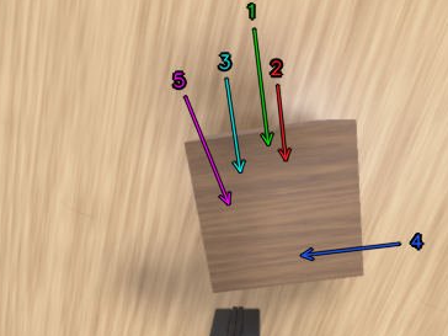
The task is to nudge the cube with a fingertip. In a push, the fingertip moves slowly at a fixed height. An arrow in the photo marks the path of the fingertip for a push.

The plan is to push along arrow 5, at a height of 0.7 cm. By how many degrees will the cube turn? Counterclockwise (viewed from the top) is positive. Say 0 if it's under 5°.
41

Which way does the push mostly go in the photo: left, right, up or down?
down

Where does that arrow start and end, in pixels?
From (185, 96) to (228, 203)
